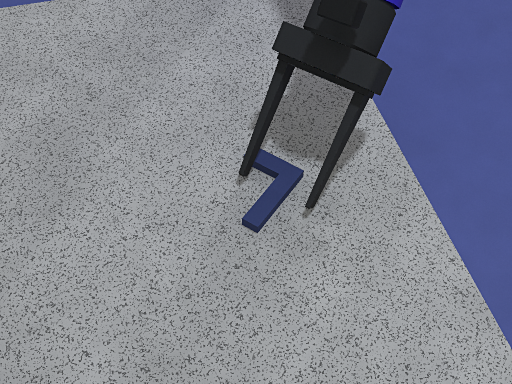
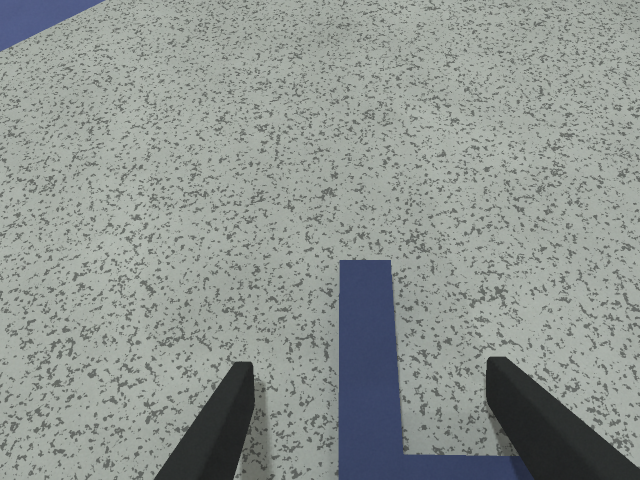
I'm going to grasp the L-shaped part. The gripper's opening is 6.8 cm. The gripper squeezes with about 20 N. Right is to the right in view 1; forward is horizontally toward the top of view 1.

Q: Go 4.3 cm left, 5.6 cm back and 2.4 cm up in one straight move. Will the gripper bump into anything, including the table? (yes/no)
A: no
